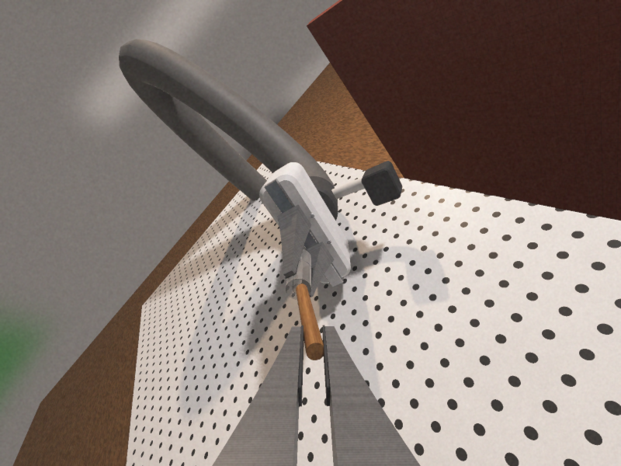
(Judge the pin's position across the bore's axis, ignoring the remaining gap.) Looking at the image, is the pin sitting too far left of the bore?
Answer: No
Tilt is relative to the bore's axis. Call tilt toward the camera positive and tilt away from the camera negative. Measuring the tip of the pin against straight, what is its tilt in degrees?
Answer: -15°
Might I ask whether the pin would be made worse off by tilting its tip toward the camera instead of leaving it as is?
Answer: No
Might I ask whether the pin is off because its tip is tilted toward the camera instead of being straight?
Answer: No
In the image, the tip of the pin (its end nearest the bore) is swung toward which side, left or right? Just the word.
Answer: left
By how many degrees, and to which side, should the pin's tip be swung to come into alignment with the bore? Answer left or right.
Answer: 5 degrees, right
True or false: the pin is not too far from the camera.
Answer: True
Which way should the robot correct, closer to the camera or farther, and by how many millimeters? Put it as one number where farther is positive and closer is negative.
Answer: +10 mm
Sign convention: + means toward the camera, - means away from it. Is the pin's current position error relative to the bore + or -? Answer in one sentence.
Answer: The error is +.
